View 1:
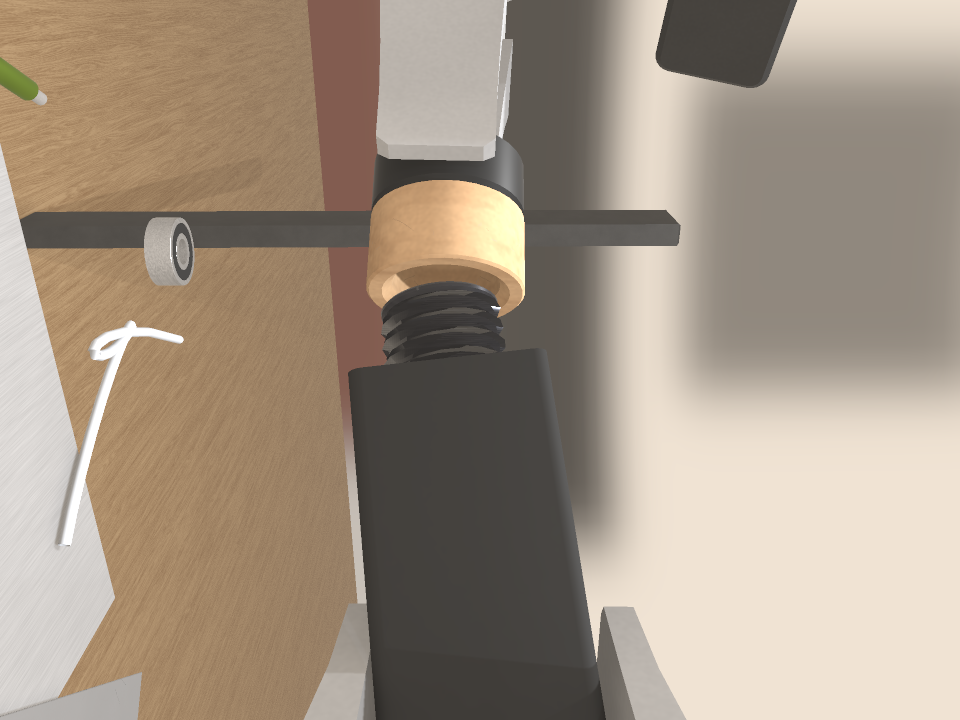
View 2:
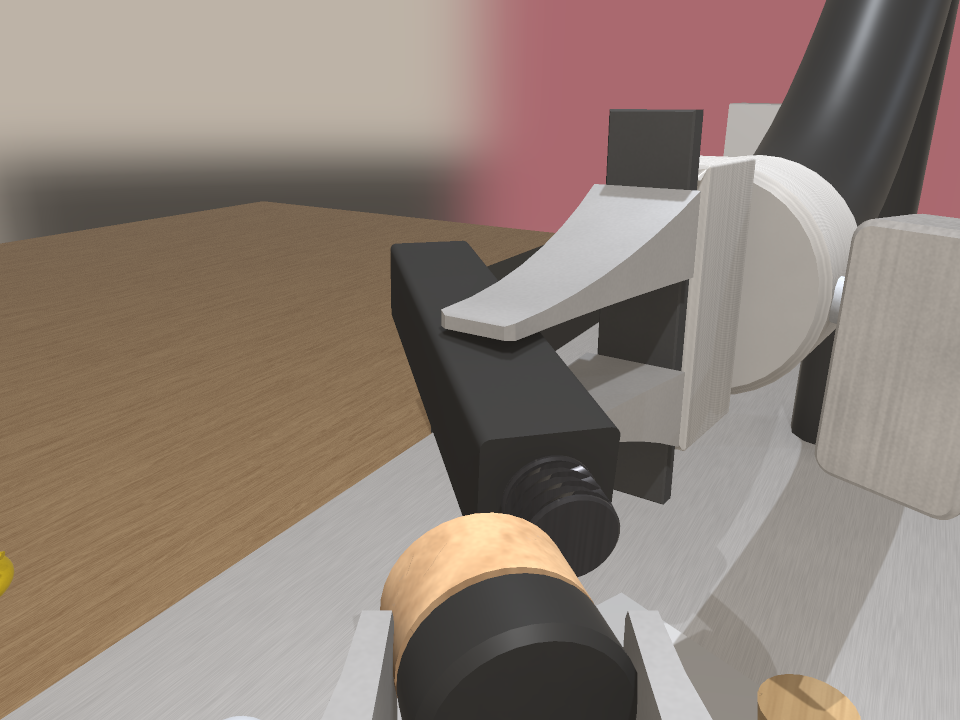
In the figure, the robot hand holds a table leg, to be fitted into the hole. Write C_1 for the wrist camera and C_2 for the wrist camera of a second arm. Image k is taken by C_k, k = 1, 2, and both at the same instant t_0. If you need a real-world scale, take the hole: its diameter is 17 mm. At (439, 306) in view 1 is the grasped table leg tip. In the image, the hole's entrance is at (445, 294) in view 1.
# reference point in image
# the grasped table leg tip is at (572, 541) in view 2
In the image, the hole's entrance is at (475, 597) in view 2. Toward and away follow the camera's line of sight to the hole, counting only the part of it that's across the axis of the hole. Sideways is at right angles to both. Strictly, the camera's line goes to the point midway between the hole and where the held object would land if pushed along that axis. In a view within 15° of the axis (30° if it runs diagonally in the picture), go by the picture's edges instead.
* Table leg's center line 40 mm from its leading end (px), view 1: (477, 625)
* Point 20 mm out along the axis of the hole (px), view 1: (442, 416)
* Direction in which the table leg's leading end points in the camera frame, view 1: [-0.13, -0.93, 0.36]
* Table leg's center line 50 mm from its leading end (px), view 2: (487, 385)
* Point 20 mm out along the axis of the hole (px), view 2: (443, 521)
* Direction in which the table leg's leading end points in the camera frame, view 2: [0.24, 0.43, -0.87]
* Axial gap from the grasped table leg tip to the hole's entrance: 10.1 mm
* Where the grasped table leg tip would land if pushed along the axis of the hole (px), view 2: (599, 580)
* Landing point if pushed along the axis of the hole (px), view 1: (441, 239)

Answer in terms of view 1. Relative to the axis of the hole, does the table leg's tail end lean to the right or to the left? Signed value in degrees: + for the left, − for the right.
-8

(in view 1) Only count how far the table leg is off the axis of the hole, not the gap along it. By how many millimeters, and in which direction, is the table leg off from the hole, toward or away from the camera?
17.2 mm toward the camera

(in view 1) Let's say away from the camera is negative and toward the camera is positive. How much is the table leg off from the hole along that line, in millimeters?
+17.2 mm

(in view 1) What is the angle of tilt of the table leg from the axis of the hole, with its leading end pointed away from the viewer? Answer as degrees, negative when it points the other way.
1

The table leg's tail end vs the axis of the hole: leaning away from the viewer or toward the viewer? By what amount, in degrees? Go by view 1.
Toward, 1 degree

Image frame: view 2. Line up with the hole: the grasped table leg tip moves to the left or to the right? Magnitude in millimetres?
Left, 15.4 mm

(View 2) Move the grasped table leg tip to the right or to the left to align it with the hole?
Left

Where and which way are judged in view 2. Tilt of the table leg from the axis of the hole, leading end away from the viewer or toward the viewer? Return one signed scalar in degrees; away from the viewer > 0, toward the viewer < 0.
7

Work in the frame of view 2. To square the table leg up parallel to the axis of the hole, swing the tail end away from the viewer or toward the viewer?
Away
